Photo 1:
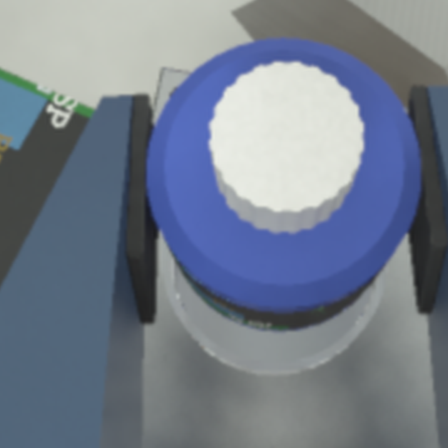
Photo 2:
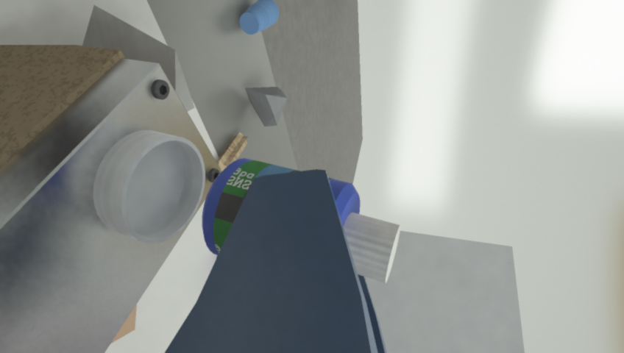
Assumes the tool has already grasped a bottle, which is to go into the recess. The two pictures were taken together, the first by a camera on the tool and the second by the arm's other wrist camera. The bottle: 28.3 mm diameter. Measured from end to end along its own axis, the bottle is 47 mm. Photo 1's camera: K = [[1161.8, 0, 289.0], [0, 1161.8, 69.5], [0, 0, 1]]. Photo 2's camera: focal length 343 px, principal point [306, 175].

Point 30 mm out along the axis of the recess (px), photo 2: [253, 215]
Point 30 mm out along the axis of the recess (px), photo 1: [277, 218]
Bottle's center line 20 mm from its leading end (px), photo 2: [292, 223]
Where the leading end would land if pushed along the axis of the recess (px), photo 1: [277, 247]
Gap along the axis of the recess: 21.7 mm

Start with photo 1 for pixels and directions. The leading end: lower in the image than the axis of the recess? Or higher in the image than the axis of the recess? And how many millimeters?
1.1 mm higher

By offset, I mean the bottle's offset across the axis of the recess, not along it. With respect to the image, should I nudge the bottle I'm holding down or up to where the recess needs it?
down
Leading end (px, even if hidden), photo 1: [279, 222]
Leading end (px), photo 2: [230, 205]

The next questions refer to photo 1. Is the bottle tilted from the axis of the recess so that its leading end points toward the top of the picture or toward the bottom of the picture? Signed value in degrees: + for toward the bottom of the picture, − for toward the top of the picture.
0

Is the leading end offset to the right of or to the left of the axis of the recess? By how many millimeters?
0.4 mm right
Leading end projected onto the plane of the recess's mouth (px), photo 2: [171, 187]
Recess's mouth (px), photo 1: [275, 254]
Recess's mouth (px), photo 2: [169, 190]

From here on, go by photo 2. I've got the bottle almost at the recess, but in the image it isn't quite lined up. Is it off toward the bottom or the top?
top
